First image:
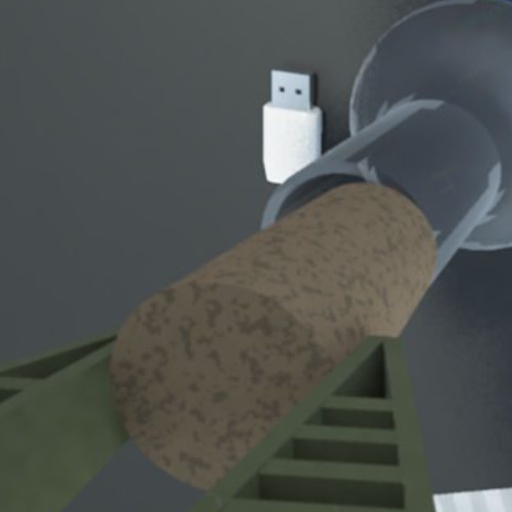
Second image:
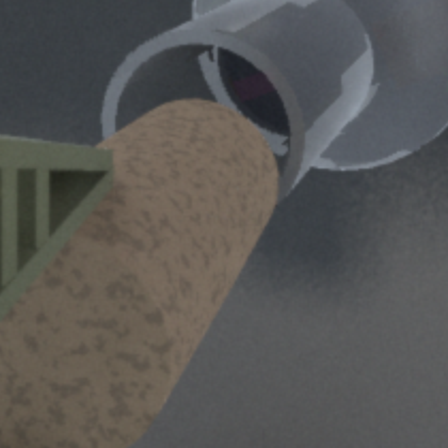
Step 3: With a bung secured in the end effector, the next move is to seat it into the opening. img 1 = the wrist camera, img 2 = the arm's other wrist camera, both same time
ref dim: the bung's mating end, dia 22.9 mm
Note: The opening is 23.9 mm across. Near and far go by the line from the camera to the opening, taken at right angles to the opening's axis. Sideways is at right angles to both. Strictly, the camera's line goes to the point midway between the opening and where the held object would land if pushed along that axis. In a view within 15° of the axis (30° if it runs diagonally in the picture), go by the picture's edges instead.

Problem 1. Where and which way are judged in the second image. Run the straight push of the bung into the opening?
Not yet. Shift the bung 1 mm left and 5 mm toward the top of the picture. Then guide it straight in.
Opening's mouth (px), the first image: [346, 247]
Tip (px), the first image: [368, 250]
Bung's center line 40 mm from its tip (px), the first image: [241, 374]
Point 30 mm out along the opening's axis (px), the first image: [252, 334]
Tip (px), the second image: [198, 177]
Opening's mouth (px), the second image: [202, 132]
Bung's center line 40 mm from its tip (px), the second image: [58, 327]
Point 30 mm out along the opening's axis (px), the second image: [100, 212]
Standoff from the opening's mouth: 4 mm
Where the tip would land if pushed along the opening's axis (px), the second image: [208, 168]
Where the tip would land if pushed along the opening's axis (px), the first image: [376, 241]
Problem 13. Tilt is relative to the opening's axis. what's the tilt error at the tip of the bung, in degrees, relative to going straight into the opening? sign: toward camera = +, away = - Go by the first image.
-3°
